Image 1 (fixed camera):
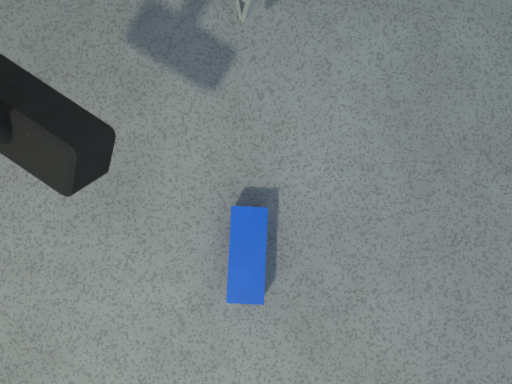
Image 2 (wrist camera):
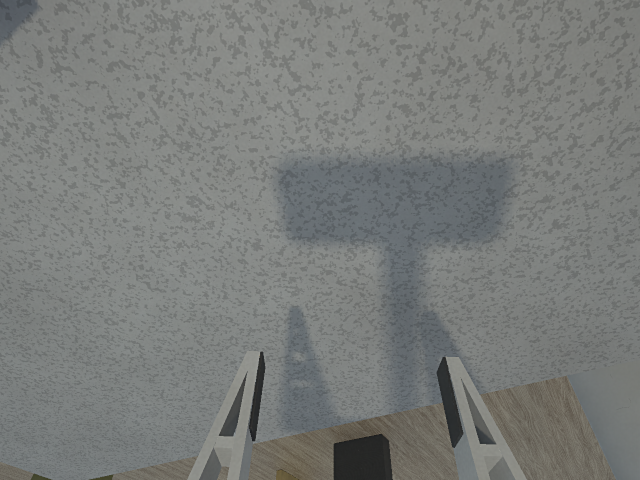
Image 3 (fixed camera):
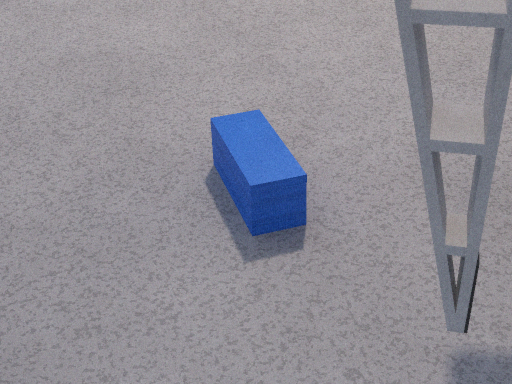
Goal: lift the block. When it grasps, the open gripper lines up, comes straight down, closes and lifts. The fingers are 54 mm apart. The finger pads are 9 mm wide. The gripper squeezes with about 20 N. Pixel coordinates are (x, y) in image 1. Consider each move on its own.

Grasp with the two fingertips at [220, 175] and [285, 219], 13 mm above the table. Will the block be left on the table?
Yes

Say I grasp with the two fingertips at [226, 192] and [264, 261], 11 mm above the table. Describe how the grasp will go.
A finger hits the block on the way in.

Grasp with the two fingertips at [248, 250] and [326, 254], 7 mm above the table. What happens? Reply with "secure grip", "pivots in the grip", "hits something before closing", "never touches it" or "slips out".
hits something before closing
